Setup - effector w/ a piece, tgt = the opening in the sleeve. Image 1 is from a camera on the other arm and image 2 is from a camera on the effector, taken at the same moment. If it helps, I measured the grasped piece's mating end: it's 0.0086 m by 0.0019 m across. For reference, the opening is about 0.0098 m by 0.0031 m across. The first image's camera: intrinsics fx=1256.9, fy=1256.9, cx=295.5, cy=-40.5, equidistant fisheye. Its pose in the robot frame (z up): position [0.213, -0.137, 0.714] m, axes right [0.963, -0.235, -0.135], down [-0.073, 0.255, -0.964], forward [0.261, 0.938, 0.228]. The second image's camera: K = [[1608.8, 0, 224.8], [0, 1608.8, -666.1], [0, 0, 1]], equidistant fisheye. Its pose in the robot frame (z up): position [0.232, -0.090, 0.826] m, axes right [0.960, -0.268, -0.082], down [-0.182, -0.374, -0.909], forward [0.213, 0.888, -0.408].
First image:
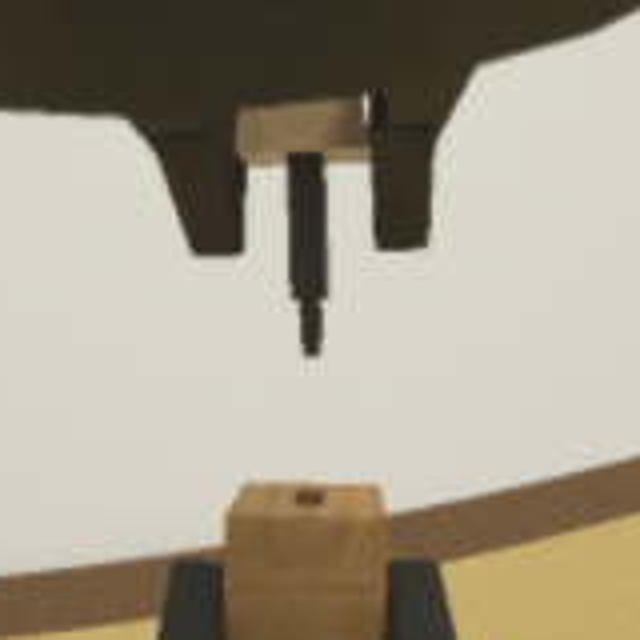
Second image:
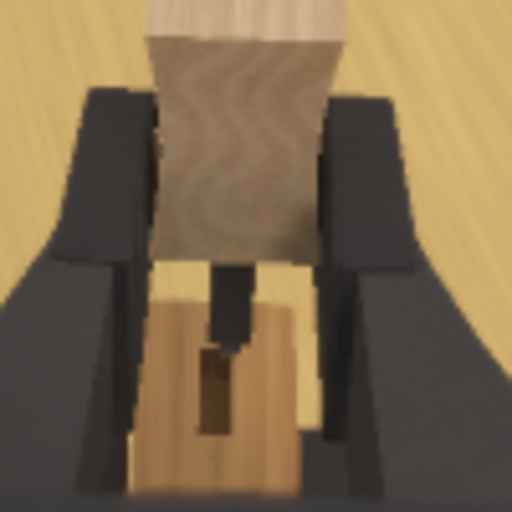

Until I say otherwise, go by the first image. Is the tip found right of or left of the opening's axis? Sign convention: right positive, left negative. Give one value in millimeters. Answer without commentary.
0.3

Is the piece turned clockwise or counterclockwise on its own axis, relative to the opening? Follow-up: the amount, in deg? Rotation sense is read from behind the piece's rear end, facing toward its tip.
clockwise, 1°

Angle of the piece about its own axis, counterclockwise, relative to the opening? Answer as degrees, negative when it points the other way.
-1

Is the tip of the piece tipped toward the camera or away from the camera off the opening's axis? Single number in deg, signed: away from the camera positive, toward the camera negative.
0

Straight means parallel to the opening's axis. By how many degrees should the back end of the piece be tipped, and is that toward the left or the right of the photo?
2°, toward the right.

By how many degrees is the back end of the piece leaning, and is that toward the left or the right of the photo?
2°, toward the left.

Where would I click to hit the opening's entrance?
x=308, y=498

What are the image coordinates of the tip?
x=312, y=356

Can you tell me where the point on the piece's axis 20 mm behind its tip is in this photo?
x=306, y=154

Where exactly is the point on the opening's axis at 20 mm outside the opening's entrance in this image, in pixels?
x=310, y=298

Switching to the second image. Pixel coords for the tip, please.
x=229, y=324

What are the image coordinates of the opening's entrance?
x=216, y=391

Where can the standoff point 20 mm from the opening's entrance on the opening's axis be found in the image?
x=230, y=274

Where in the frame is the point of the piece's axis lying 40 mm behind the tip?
x=244, y=10

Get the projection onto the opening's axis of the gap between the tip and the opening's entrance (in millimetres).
14.3 mm

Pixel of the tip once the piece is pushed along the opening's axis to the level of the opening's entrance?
x=219, y=404

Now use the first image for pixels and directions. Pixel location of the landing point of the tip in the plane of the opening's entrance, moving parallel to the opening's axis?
x=311, y=500
